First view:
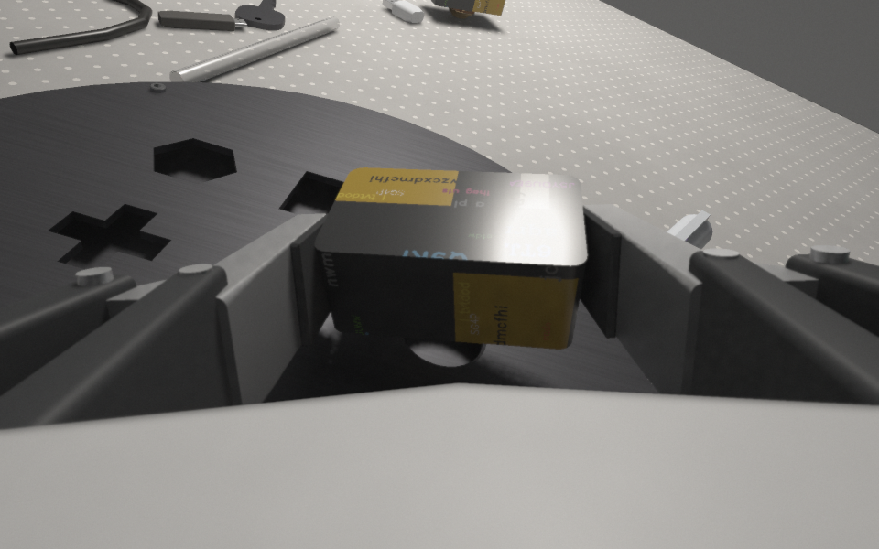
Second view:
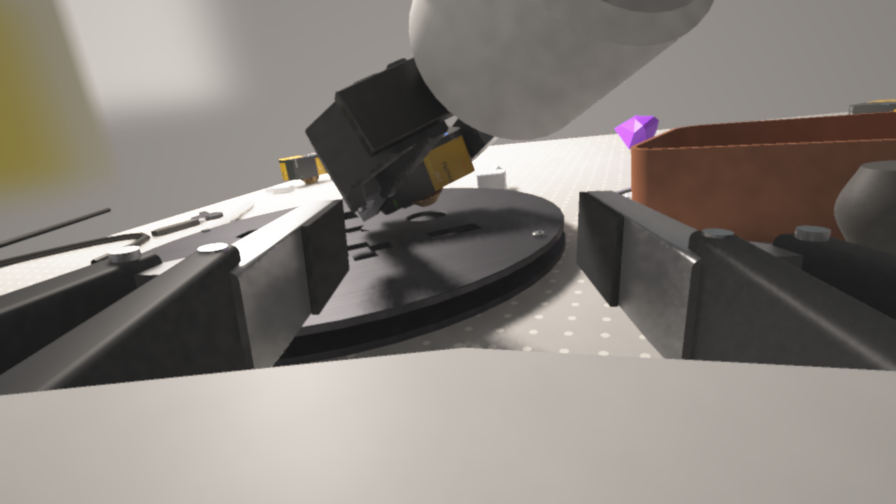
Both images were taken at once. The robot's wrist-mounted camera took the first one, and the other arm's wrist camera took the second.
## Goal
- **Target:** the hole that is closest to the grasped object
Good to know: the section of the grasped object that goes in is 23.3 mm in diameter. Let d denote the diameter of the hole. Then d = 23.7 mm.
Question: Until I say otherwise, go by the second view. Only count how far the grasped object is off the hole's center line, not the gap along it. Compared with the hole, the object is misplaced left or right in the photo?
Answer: Right
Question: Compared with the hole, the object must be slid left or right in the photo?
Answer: Left
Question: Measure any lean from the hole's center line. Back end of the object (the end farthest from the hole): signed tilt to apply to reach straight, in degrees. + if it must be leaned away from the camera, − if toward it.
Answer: 8°
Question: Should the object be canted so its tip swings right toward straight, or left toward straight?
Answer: Left
